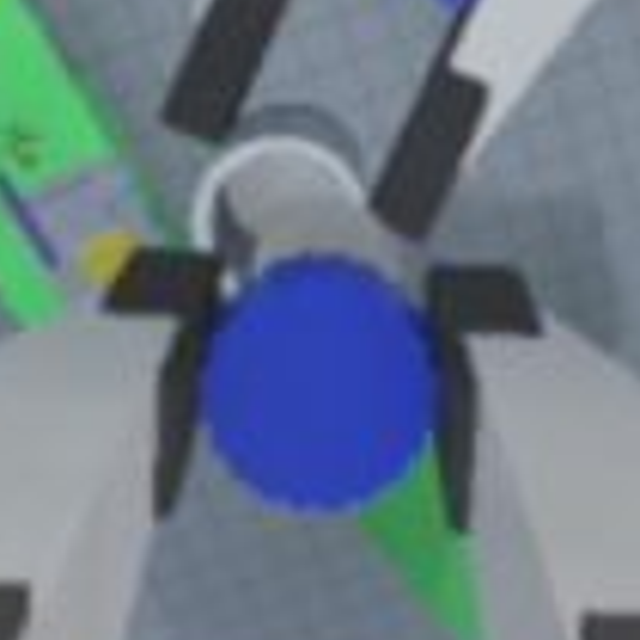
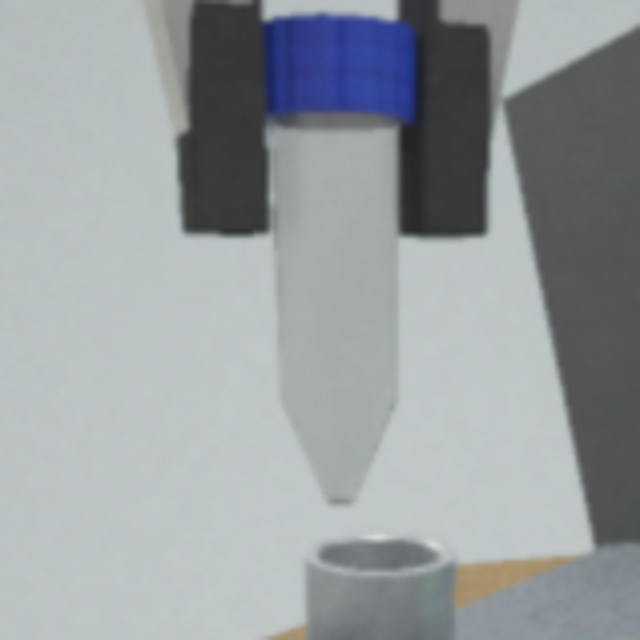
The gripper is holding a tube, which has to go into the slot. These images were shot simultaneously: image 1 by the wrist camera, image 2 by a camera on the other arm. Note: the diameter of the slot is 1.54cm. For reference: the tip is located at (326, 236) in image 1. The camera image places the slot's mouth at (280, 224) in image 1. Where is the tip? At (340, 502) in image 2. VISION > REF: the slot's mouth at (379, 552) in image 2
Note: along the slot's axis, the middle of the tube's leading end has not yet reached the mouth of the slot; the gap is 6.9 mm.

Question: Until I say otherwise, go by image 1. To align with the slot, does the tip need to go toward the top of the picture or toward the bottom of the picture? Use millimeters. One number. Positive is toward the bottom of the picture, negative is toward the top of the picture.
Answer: 0

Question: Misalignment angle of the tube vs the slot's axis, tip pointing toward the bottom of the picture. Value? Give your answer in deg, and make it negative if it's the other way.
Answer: 0

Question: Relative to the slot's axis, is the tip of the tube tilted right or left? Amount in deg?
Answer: 0°

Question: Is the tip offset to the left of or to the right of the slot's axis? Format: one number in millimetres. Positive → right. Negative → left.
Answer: 5

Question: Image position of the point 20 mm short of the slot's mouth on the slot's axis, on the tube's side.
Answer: (271, 269)

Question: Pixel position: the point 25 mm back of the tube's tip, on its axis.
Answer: (323, 300)

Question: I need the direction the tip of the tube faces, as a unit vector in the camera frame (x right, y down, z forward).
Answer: [-0.01, -0.16, 0.99]

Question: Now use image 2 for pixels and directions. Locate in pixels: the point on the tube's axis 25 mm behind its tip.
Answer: (337, 285)

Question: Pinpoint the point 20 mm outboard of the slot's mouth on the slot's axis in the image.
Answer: (379, 389)

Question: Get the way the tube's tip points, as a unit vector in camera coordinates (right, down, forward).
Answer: [0.00, 0.95, 0.30]

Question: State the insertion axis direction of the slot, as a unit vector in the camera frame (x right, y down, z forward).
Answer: [0.00, 0.95, 0.30]

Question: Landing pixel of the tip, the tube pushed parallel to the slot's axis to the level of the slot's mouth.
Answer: (341, 557)

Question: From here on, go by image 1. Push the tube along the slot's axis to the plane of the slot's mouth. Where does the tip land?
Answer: (327, 222)
